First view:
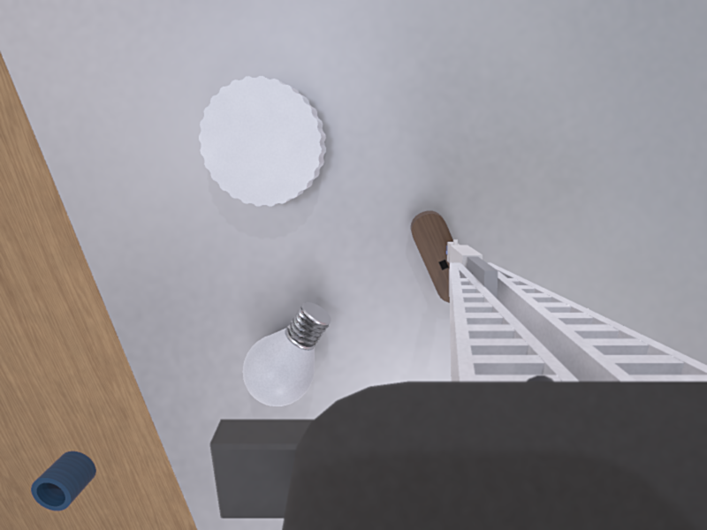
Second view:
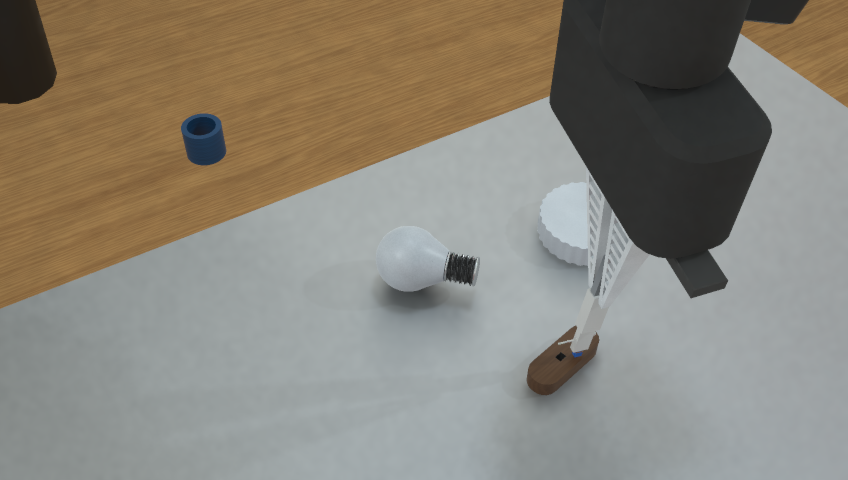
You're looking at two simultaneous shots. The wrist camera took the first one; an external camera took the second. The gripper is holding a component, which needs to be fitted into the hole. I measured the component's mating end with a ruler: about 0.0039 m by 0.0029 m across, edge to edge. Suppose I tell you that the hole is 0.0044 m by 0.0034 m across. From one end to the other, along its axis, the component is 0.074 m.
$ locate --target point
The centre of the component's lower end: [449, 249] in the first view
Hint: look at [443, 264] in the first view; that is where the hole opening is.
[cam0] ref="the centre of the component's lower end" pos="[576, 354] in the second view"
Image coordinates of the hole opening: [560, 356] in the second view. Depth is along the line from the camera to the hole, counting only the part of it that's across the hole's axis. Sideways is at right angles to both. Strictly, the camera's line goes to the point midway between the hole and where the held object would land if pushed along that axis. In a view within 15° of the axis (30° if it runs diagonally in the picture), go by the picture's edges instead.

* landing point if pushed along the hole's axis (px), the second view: [576, 355]
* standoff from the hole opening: 1.1 mm
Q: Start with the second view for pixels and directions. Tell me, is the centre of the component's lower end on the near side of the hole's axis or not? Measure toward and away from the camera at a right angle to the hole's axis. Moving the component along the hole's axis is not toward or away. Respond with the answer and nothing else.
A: no
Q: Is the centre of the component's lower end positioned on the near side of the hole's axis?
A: no
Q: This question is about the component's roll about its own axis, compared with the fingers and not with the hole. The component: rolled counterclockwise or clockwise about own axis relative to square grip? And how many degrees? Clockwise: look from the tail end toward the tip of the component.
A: Can't tell exactly from this view: somewhere between 13° clockwise and 17° counterclockwise. A closer look or another angle would help.
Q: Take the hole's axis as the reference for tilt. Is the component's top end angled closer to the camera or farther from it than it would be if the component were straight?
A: It's angled farther from the camera.
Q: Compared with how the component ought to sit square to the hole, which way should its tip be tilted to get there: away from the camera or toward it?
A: Away from the camera
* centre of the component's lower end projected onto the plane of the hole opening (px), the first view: [449, 249]
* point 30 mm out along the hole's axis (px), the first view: [453, 285]
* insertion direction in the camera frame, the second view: [-0.02, 0.69, 0.73]
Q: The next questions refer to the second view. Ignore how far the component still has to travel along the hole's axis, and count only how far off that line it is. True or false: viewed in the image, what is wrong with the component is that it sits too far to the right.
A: True
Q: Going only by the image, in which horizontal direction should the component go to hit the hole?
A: Leftward
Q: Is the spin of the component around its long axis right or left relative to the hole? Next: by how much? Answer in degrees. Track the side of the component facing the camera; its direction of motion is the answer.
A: Can't tell exactly from this view: somewhere between 31° left and 1° left. I'd look again from closer, or from another side.
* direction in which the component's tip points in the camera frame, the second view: [-0.12, 0.70, 0.71]
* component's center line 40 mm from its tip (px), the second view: [596, 303]
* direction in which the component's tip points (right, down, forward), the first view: [0.07, -0.18, 0.98]
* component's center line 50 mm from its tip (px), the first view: [472, 270]
